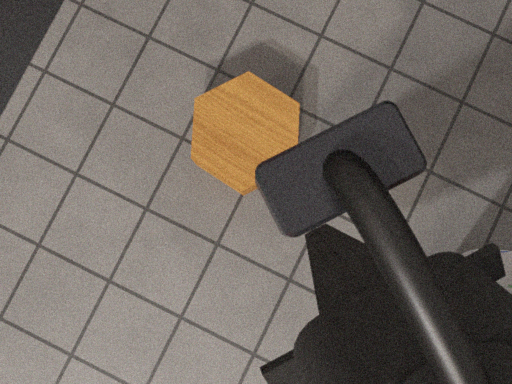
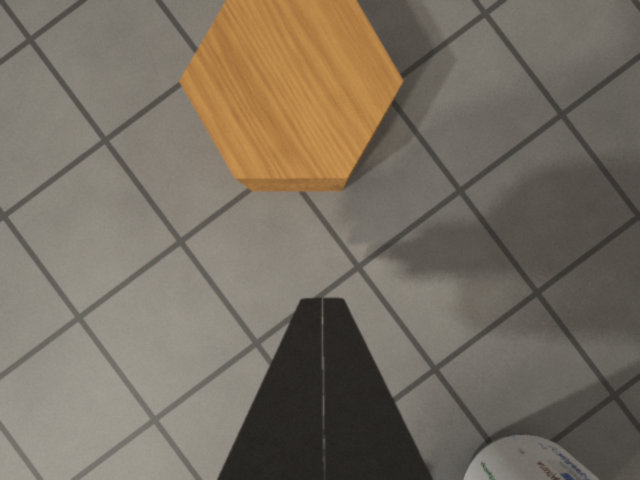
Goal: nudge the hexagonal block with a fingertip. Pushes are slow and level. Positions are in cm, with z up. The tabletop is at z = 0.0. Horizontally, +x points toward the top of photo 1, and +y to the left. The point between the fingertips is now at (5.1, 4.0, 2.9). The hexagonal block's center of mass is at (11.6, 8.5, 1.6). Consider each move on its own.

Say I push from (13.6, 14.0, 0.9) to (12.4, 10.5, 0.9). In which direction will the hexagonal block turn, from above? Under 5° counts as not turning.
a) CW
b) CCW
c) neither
c

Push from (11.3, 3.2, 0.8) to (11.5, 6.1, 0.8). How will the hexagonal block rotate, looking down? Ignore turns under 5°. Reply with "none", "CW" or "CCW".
none

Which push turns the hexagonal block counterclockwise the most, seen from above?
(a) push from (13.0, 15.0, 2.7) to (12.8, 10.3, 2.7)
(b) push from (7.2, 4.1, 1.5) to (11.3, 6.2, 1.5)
(b)
